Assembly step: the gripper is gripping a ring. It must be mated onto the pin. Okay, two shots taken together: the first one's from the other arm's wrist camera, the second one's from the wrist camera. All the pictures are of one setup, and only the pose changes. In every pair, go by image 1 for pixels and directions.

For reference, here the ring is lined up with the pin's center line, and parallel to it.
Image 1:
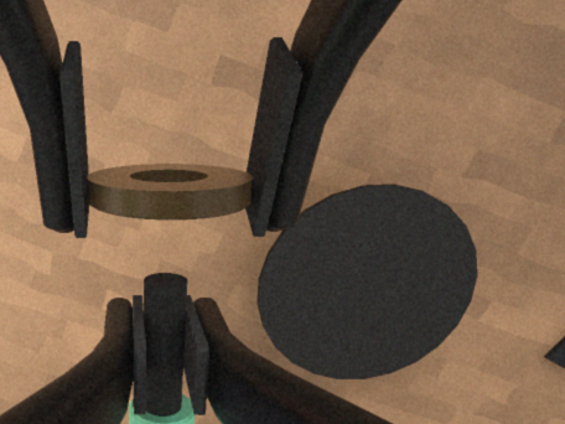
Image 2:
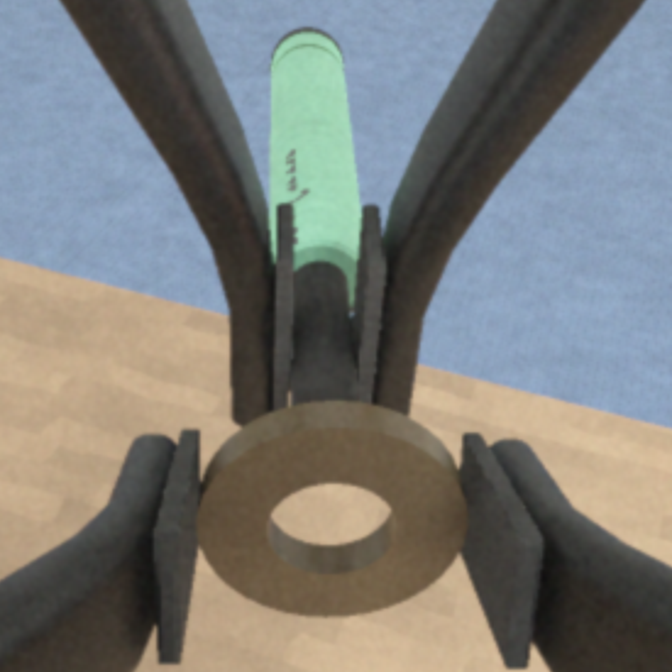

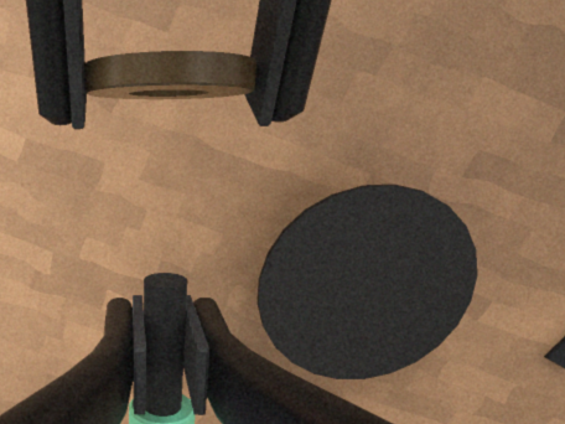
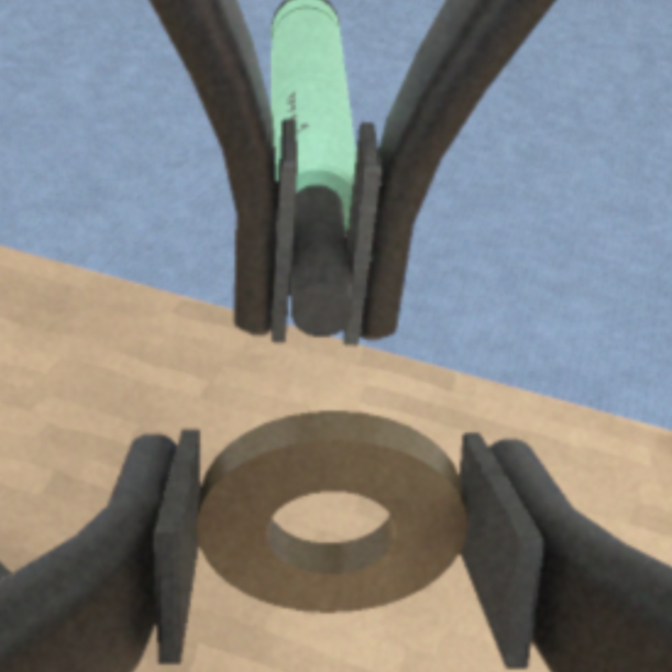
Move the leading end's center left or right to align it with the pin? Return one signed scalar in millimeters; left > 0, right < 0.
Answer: -0.4
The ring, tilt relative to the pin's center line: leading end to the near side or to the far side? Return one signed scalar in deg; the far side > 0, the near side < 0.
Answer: -6

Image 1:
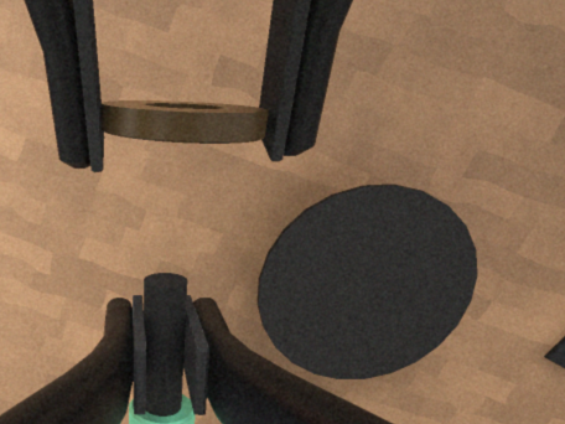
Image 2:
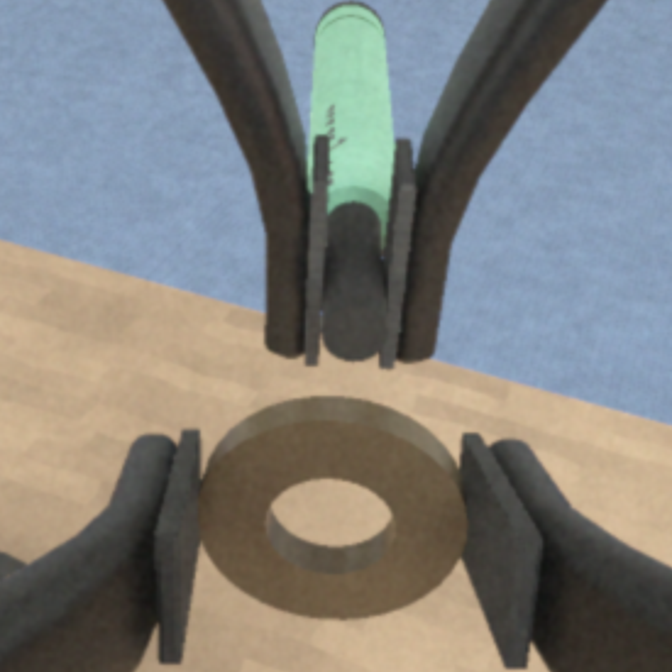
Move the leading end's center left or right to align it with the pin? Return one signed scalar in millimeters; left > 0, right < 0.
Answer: +1.9
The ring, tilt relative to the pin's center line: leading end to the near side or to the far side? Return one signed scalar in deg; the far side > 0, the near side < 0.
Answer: +1

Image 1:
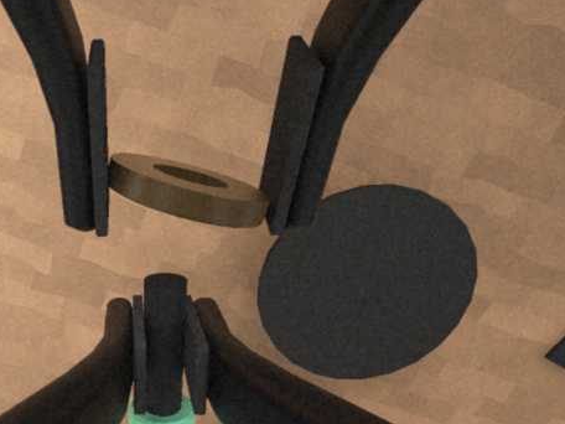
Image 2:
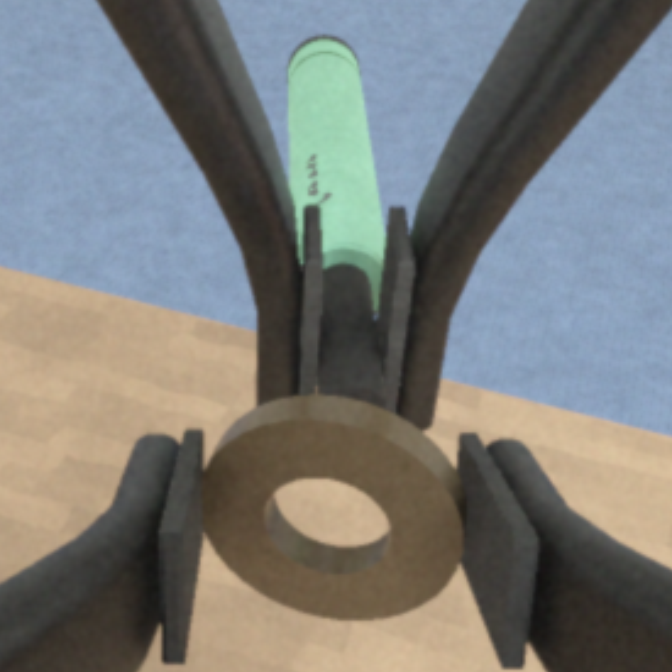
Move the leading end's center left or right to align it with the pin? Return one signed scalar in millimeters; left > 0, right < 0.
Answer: +2.5
